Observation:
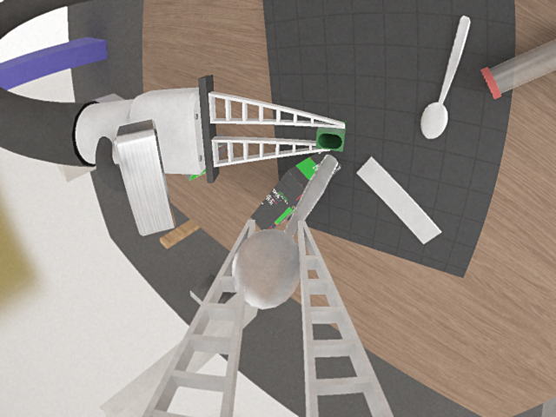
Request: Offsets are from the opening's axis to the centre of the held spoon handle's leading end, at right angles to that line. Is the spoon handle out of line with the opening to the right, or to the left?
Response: right
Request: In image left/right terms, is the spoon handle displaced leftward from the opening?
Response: No
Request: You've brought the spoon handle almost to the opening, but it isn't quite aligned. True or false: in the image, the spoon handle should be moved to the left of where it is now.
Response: True
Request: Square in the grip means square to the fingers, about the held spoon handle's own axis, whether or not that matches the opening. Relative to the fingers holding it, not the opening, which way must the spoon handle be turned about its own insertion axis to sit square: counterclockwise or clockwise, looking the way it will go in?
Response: Counterclockwise
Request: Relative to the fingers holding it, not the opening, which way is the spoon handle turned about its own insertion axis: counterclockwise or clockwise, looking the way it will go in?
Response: Clockwise
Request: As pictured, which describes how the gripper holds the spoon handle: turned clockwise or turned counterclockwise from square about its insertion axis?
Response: It's held turned clockwise from square.
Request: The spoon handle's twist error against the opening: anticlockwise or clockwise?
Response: The twist error is clockwise.
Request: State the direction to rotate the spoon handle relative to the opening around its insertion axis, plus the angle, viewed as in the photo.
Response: counterclockwise, 29°
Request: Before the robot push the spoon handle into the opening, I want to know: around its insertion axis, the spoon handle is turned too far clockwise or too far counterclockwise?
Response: Too far clockwise
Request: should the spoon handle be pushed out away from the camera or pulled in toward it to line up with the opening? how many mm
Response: pulled in toward the camera, 9 mm
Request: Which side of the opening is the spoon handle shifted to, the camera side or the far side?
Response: The far side, 9 mm.
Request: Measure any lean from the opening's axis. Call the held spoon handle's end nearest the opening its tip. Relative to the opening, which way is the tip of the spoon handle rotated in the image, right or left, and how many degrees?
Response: Right, 7 degrees
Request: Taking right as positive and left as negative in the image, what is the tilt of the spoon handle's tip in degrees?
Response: 7°
